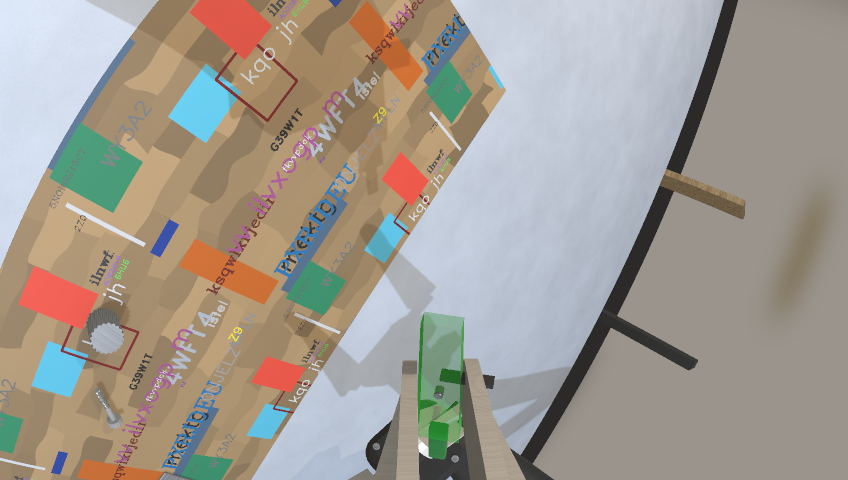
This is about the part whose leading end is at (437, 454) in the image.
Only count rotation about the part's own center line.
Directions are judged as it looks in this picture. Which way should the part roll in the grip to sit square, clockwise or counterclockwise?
counterclockwise

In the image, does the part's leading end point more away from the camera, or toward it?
away
